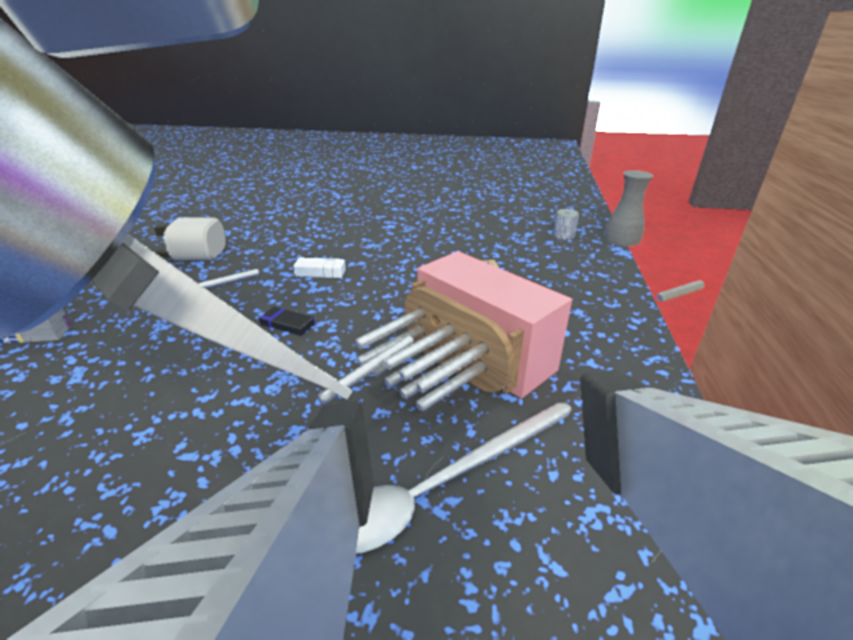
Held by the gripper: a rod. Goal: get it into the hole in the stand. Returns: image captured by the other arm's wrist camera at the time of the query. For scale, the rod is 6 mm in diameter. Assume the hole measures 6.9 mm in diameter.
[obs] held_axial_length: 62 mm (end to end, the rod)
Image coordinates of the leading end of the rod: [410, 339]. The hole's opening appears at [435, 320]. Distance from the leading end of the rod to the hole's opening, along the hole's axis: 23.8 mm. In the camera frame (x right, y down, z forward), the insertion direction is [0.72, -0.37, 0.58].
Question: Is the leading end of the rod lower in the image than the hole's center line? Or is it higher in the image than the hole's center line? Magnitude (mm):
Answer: Lower, 2.9 mm
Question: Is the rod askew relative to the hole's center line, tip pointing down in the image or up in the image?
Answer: Up
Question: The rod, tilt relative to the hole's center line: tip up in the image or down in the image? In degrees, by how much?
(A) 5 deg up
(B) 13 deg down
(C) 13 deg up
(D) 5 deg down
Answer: A
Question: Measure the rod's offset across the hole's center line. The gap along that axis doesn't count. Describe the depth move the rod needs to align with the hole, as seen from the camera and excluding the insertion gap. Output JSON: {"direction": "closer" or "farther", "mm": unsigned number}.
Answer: {"direction": "farther", "mm": 3.5}
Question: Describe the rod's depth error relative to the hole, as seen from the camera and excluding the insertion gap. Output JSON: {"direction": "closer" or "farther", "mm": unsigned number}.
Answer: {"direction": "closer", "mm": 3.5}
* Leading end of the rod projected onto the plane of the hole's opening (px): [440, 323]
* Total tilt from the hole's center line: 6 deg
